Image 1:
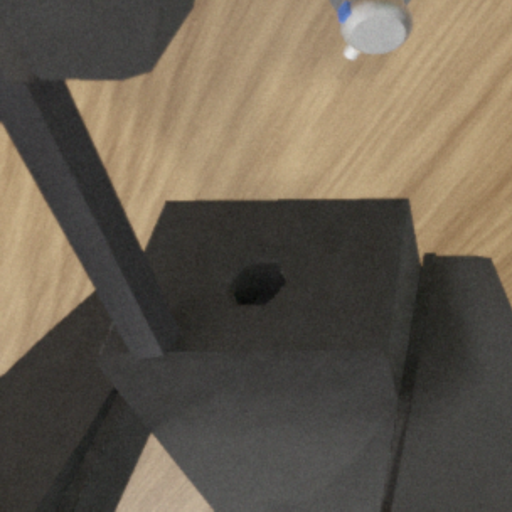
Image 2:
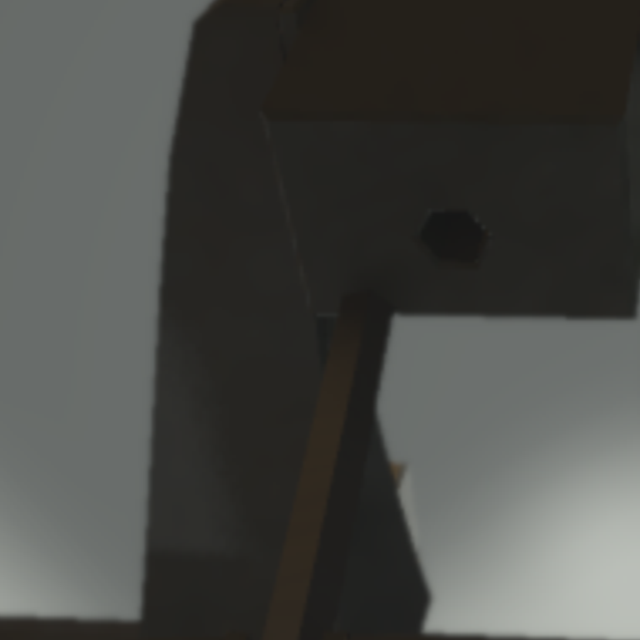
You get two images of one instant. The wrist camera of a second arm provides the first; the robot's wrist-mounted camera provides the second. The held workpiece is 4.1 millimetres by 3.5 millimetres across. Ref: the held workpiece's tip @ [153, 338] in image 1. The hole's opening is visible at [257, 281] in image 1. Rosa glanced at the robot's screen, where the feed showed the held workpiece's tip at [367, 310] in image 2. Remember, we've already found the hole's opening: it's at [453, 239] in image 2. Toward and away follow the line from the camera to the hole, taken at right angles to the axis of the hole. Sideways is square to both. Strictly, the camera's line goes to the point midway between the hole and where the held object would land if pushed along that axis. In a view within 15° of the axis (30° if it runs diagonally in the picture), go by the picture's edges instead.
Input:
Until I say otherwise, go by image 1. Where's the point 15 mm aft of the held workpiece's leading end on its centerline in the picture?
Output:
[92, 218]

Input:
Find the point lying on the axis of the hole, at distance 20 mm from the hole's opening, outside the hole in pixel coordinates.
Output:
[181, 108]

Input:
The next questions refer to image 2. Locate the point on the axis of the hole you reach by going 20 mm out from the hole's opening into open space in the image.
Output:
[391, 453]

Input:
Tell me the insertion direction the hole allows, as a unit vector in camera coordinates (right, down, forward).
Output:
[0.05, -0.67, 0.74]

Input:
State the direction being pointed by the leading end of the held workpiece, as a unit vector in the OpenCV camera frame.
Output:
[-0.03, -0.67, 0.74]

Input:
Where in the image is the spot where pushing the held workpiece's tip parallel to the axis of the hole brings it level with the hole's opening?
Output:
[368, 304]

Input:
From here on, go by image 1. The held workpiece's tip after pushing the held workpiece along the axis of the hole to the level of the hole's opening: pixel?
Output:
[156, 342]

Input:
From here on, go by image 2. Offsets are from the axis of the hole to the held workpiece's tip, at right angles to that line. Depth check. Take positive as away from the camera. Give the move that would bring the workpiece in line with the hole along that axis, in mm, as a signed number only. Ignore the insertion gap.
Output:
-7.6

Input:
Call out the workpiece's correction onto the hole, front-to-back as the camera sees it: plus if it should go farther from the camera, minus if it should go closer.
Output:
-7.6 mm

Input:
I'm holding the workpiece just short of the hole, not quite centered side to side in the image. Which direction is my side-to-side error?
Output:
Leftward.

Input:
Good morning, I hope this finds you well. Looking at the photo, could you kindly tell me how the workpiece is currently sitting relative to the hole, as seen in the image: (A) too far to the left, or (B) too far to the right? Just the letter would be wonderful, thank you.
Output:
A

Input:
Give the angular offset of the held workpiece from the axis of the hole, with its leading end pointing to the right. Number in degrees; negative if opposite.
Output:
-4

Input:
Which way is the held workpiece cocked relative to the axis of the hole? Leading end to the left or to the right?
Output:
left

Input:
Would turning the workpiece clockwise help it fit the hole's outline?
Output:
Yes.

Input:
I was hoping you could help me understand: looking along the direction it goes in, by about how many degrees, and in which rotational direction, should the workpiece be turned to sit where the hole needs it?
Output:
11° clockwise

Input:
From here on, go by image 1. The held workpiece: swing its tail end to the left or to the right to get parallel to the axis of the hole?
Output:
left

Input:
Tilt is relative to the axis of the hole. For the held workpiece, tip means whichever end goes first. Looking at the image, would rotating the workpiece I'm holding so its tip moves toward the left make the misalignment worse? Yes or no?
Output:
Yes

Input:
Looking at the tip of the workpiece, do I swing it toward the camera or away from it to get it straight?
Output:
Toward

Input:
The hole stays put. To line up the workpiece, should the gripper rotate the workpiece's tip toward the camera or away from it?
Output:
Rotate the tip 3° toward the camera.

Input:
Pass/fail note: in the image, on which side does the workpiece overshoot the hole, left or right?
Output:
Left

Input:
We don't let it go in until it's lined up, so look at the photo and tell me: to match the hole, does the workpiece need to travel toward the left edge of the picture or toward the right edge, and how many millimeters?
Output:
Toward the right edge, 8.5 mm
